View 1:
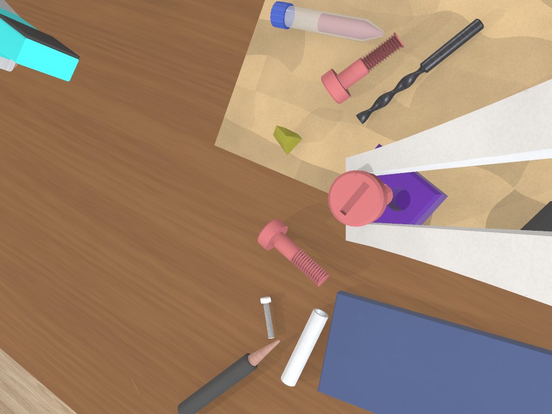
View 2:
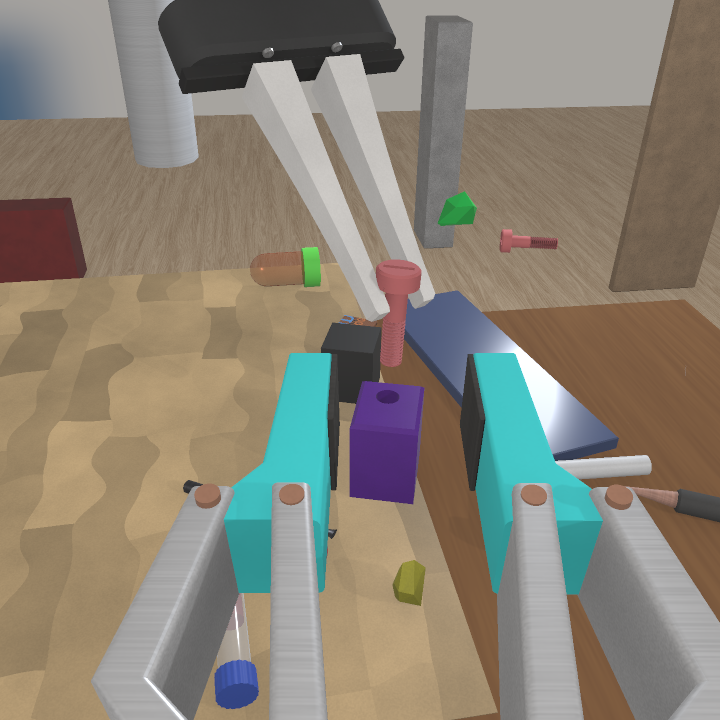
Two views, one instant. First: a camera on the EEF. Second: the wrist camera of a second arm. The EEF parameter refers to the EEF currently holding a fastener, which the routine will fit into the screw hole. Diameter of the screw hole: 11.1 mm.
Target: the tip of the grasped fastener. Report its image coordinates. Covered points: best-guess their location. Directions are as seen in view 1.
[381, 194]
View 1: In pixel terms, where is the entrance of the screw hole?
[398, 199]
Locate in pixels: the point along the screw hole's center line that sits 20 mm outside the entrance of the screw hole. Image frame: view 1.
[390, 198]
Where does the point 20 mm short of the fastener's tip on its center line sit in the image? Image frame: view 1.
[371, 196]
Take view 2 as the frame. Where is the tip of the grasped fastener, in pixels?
[390, 361]
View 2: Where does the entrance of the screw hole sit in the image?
[387, 396]
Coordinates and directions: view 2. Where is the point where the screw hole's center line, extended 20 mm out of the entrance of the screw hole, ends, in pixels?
[389, 360]
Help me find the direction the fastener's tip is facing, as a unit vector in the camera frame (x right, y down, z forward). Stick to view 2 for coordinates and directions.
[-0.05, 0.86, 0.51]
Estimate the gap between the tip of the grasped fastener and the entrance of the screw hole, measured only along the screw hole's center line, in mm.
22.0
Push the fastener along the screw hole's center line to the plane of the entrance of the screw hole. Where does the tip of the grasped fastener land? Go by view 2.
[389, 401]
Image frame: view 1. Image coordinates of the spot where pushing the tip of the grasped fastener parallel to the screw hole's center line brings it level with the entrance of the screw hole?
[390, 196]
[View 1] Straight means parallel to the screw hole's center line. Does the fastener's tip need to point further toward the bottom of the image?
Yes
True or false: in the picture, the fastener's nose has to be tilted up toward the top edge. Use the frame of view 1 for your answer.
False
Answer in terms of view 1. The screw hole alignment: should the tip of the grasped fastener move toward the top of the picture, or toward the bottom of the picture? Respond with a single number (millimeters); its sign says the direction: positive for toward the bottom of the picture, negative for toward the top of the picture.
1.6
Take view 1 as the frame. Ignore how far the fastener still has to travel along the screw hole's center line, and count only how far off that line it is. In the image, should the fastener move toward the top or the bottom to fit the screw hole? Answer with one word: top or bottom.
bottom
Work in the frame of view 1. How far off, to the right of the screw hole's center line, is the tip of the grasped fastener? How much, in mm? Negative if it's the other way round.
-3.4
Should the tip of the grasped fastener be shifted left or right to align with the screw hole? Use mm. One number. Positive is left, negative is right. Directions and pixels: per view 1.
-3.4
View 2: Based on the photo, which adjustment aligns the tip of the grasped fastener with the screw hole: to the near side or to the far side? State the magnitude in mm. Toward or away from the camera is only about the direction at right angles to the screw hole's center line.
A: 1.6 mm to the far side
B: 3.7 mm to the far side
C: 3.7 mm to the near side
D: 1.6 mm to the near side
B
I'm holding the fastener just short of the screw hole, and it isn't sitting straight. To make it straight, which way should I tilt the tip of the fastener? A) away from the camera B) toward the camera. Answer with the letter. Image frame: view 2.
A
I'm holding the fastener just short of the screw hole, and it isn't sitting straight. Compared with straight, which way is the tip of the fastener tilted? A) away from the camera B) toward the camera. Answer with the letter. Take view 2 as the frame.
B
